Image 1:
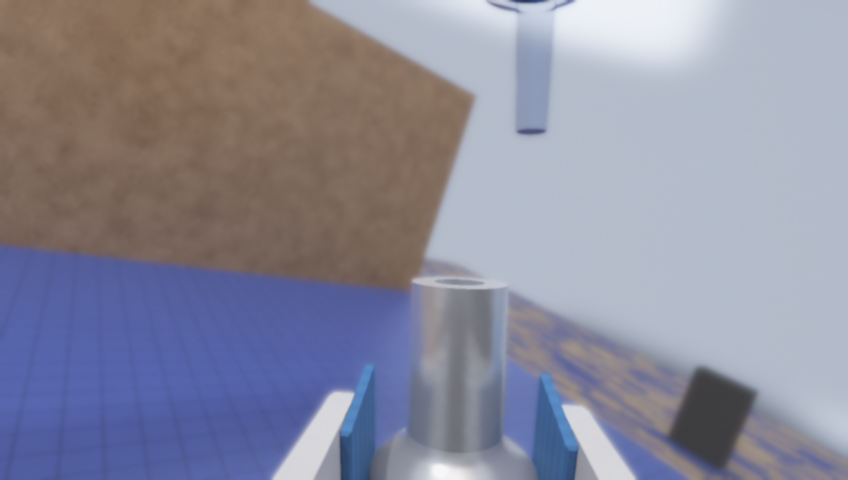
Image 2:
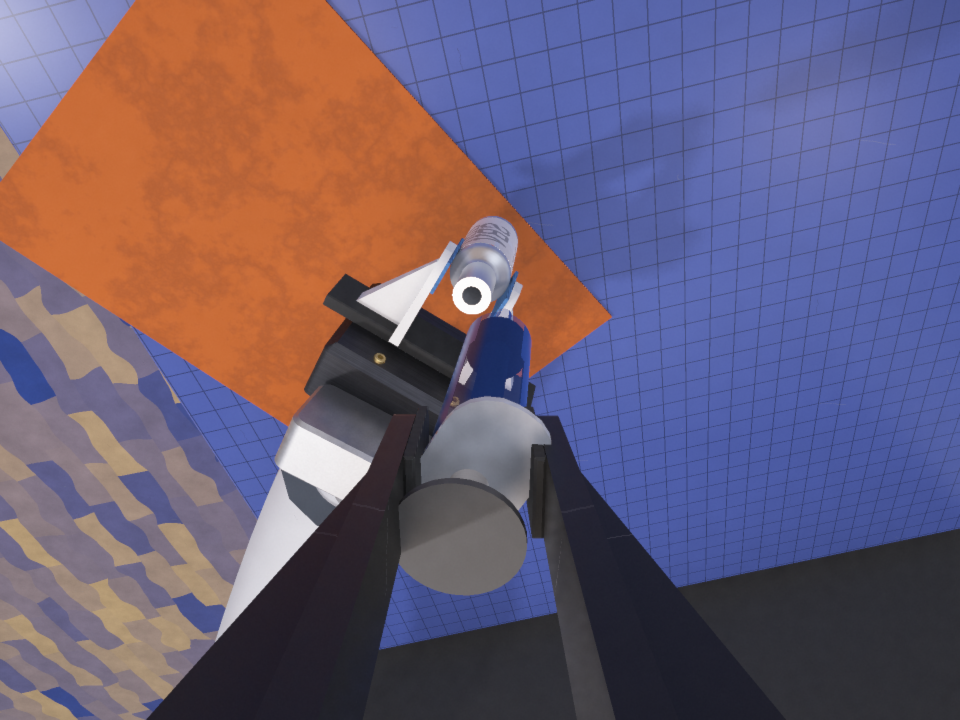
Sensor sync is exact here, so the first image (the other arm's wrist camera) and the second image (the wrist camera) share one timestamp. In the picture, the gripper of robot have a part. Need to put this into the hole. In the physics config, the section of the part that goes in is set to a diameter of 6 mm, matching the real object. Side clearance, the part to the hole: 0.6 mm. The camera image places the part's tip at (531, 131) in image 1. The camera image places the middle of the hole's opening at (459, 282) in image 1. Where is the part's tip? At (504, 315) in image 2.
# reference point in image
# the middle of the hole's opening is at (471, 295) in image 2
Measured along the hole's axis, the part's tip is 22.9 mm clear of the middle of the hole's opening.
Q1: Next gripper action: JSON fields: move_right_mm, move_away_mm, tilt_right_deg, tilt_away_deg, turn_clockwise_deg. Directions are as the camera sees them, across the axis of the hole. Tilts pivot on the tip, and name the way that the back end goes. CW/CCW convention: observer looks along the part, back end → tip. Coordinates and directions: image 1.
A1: {"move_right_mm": -9.6, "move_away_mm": -8.8, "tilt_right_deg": 0, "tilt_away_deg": 0, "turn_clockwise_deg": 0}
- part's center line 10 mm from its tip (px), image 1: (533, 67)
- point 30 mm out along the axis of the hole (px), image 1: (467, 66)
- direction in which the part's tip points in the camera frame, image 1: [-0.03, 1.00, 0.02]
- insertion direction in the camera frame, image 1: [-0.03, 1.00, 0.02]
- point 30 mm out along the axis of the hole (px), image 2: (460, 326)
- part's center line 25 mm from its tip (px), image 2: (497, 345)
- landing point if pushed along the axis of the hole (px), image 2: (508, 293)
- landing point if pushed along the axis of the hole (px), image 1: (525, 278)
